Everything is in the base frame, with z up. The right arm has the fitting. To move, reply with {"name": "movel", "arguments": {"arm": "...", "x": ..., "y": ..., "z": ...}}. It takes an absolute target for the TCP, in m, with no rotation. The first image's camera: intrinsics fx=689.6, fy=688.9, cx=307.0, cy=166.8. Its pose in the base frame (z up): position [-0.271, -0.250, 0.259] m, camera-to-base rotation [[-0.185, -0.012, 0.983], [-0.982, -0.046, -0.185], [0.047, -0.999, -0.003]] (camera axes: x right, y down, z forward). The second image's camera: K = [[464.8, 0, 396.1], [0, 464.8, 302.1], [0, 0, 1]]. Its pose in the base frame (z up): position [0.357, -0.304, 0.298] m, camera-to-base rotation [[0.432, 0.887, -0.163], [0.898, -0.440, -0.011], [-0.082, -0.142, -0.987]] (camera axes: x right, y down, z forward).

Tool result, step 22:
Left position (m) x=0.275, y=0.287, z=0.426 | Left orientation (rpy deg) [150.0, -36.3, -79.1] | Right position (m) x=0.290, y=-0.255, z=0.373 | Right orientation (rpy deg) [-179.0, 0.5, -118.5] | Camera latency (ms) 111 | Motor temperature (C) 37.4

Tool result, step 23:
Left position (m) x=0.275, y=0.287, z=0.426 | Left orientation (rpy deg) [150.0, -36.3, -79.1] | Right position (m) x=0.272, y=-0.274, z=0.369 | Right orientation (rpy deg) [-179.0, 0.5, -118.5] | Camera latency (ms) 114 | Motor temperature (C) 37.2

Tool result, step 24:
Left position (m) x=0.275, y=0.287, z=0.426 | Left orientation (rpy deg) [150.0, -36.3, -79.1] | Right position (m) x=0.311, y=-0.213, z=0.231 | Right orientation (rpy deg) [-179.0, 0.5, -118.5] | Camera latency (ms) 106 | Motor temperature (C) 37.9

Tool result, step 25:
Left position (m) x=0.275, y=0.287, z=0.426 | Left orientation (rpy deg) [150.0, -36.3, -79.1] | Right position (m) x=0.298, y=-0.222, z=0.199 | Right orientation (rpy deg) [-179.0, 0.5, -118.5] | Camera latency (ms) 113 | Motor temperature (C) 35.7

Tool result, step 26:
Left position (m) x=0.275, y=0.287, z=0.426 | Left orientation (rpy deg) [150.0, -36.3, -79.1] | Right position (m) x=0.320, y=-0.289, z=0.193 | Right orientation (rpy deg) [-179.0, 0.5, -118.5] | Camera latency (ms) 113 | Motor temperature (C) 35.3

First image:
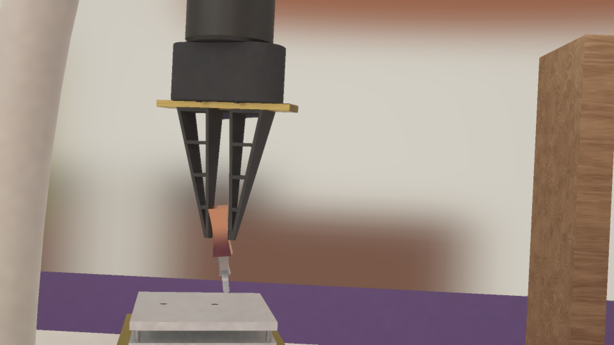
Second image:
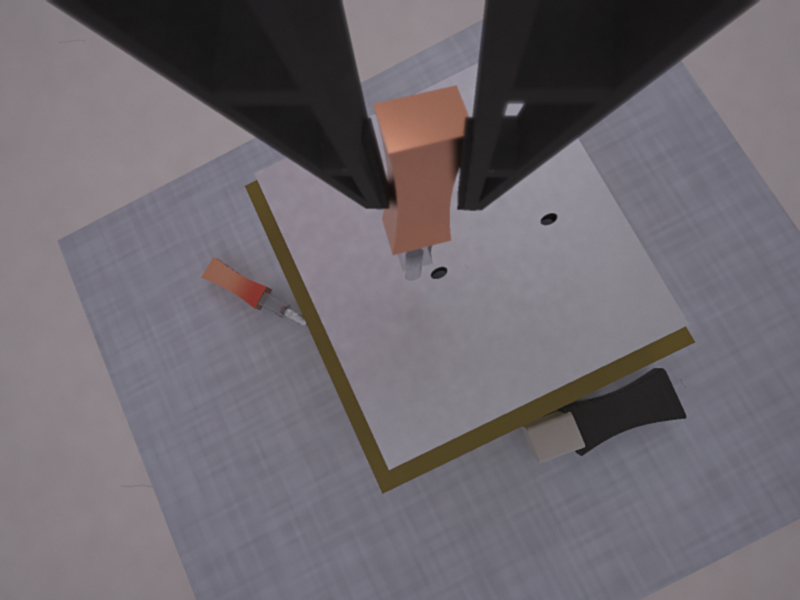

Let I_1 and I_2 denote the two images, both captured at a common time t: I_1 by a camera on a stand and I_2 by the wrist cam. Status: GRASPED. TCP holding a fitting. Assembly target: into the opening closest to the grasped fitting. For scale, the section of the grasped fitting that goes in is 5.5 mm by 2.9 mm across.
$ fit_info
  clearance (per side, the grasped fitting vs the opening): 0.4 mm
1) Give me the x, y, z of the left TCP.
x=0.275, y=0.287, z=0.426
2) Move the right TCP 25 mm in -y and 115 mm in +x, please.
{"name": "movel", "arguments": {"arm": "right", "x": 0.435, "y": -0.314, "z": 0.193}}
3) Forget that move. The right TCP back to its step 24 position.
{"name": "movel", "arguments": {"arm": "right", "x": 0.311, "y": -0.213, "z": 0.231}}
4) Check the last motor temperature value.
35.3 C
